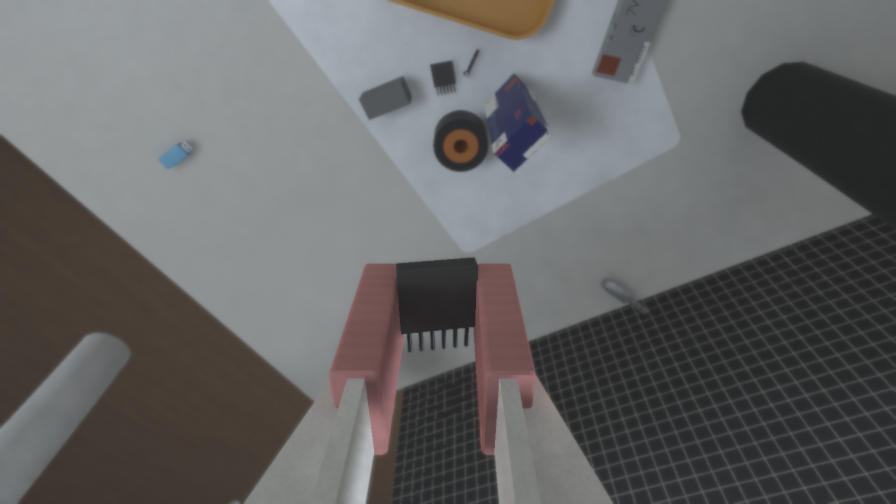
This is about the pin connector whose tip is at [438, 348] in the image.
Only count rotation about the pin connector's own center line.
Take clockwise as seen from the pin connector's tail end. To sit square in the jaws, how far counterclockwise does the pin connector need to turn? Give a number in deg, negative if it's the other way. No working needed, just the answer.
-9

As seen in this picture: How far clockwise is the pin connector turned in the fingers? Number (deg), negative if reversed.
-9

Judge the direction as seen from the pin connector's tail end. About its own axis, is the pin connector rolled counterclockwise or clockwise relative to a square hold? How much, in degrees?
9 degrees counterclockwise

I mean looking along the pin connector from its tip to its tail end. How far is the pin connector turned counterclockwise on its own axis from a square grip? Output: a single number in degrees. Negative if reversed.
-9
